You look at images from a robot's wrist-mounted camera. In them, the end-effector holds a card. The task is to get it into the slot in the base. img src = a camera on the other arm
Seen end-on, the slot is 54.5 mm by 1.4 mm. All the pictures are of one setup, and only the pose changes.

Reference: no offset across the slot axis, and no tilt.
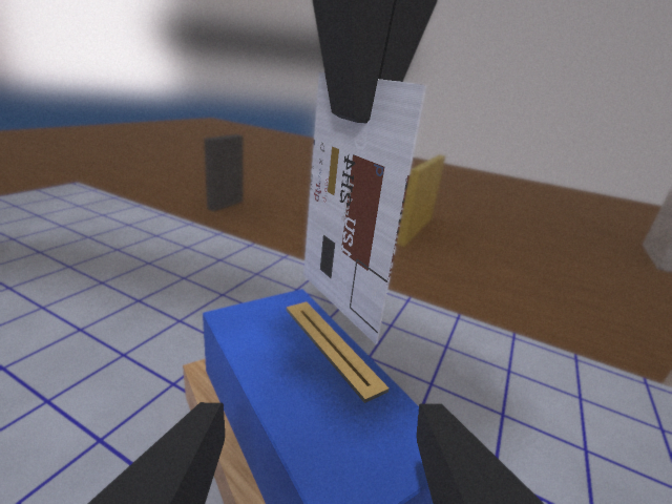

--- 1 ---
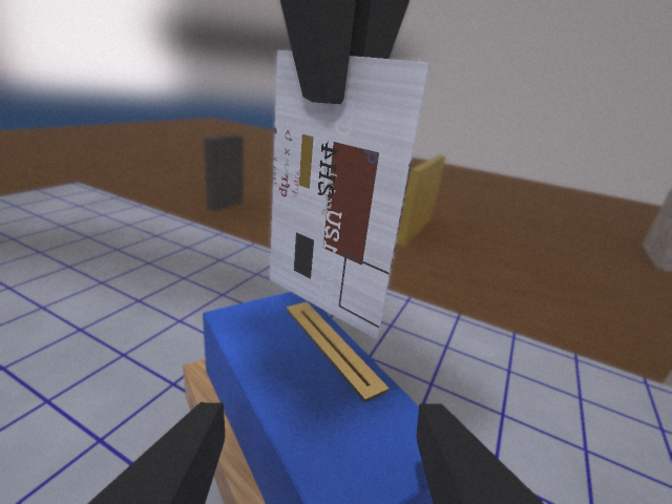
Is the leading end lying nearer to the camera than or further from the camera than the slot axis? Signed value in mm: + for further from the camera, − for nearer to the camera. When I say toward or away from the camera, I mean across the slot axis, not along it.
-10

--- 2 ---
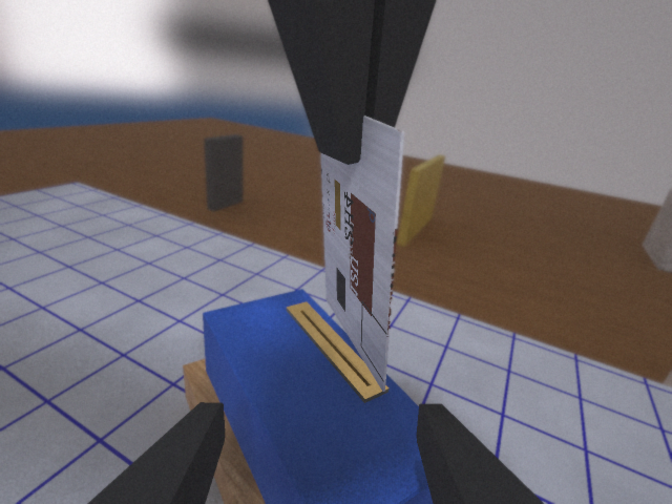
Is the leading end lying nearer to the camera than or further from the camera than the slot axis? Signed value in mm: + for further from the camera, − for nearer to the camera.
-11

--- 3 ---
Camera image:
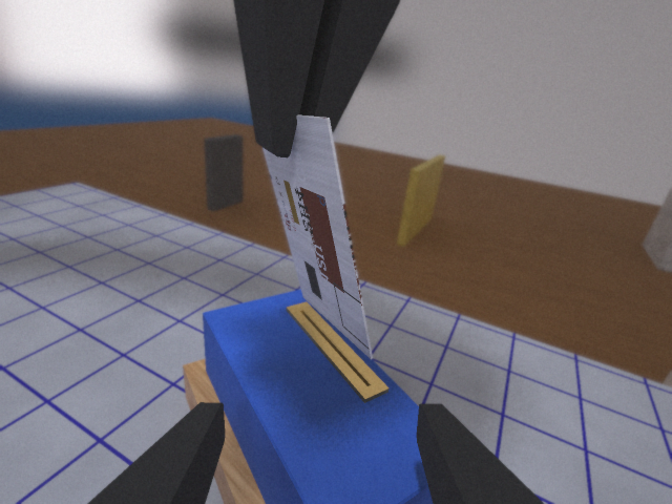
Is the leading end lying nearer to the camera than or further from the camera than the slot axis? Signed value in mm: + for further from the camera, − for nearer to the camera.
0

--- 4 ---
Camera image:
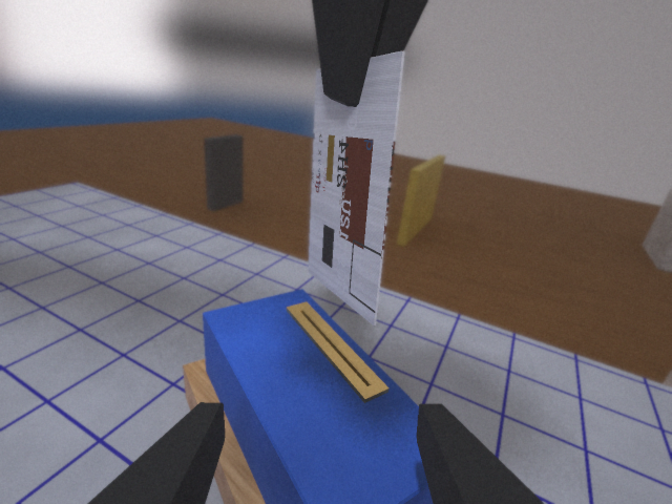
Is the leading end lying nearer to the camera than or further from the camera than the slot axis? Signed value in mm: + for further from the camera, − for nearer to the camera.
0

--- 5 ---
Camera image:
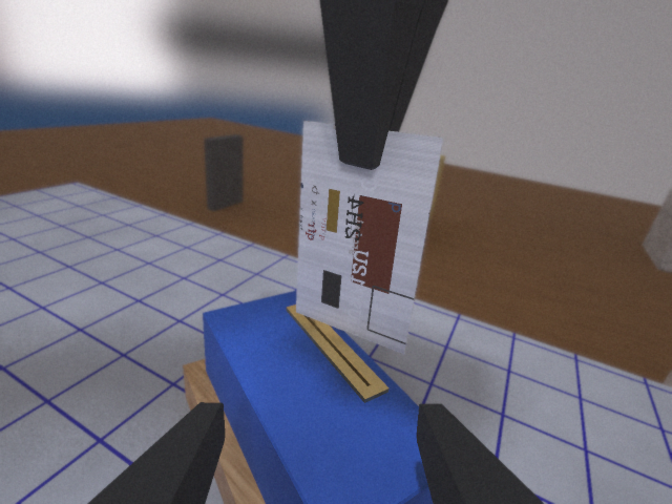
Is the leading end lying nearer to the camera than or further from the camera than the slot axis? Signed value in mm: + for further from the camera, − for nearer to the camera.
5

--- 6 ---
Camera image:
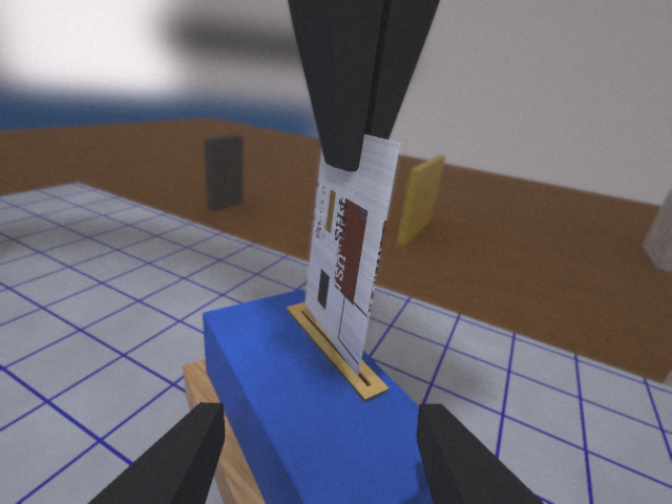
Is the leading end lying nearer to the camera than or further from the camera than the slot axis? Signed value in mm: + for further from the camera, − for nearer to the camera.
2

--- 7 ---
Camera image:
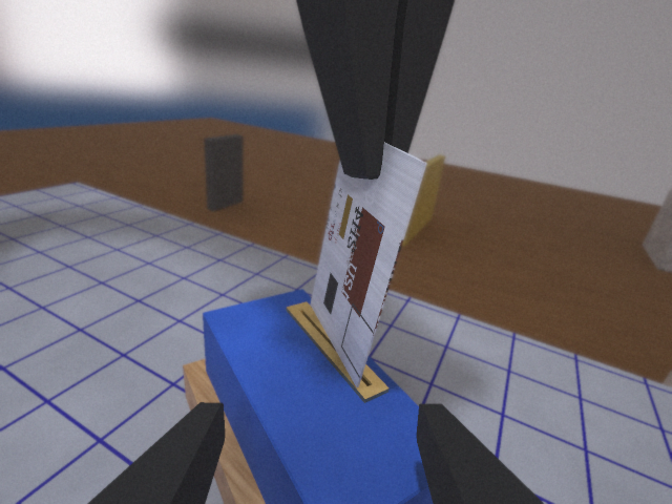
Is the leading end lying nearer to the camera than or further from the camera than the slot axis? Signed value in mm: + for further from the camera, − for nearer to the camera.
0
